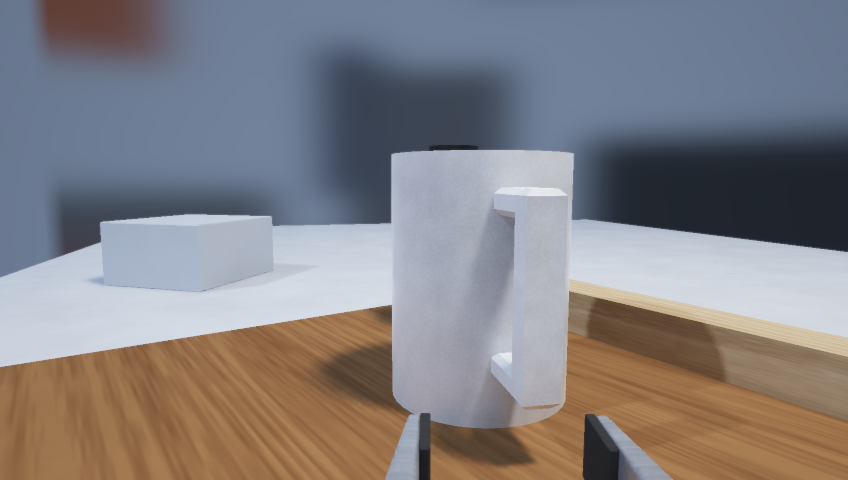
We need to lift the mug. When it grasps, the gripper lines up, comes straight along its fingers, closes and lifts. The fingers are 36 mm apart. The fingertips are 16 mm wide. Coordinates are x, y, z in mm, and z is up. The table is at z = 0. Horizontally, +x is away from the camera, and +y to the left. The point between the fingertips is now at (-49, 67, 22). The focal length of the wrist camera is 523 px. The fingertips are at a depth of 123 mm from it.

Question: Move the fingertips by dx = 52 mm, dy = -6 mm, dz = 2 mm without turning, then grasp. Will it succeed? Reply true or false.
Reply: true

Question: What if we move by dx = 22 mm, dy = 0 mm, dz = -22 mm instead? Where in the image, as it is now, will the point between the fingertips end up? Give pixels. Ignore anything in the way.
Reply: (493, 479)

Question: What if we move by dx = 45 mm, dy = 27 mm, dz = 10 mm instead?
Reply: (401, 345)

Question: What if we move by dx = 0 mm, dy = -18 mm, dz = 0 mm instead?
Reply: (584, 445)

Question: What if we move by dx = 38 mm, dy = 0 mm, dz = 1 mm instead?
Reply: (487, 379)

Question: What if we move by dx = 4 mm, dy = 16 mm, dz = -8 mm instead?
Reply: (438, 466)
